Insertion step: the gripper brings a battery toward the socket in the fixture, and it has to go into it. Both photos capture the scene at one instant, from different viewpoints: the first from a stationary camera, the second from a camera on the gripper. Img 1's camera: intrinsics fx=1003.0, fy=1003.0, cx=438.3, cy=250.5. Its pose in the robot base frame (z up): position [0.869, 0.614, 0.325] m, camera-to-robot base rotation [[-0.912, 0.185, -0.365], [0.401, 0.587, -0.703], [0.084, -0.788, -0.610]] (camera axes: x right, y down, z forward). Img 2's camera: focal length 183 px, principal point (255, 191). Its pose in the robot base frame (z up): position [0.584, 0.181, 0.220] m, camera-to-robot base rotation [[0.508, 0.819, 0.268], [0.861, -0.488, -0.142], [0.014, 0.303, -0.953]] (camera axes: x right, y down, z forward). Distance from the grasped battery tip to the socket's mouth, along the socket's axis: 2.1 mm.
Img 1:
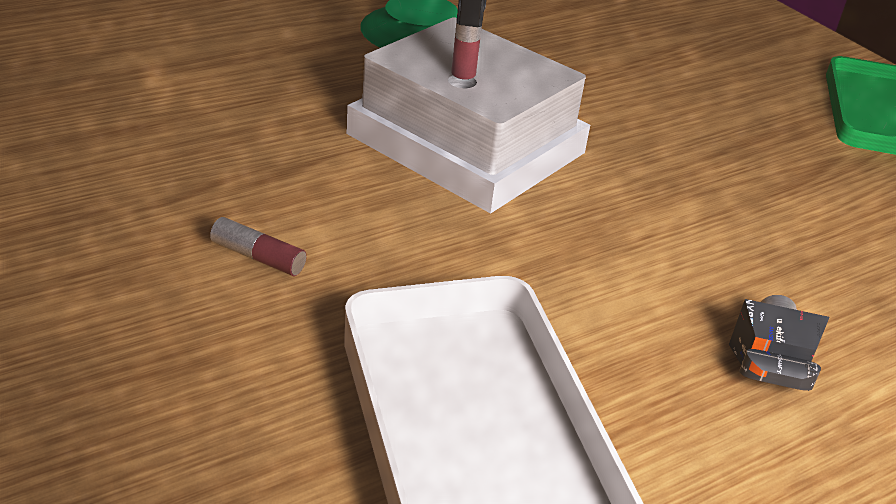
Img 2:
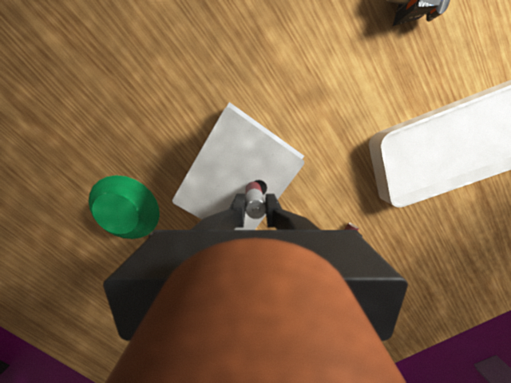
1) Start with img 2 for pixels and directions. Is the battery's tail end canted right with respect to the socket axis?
Yes
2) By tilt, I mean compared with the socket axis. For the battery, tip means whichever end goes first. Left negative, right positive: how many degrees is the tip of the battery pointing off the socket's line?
-2°
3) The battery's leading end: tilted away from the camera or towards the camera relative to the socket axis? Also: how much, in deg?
0 deg
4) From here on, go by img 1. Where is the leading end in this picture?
(463, 73)
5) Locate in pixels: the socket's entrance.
(462, 81)
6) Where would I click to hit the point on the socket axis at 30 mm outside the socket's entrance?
(467, 32)
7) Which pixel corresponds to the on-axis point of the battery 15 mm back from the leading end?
(466, 50)
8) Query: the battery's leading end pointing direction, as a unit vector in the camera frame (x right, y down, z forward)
[-0.08, 0.76, 0.64]
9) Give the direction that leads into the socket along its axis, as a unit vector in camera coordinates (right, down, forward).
[-0.08, 0.79, 0.61]
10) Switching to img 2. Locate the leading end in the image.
(253, 188)
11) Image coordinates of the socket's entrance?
(258, 188)
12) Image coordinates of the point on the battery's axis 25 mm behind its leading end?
(254, 197)
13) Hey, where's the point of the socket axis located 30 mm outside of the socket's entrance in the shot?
(259, 198)
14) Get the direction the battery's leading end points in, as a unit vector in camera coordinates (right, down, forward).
[-0.05, -0.30, 0.95]
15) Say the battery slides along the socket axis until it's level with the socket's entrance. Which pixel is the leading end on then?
(253, 188)
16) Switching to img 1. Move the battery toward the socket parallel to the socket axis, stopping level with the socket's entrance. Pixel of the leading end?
(463, 76)
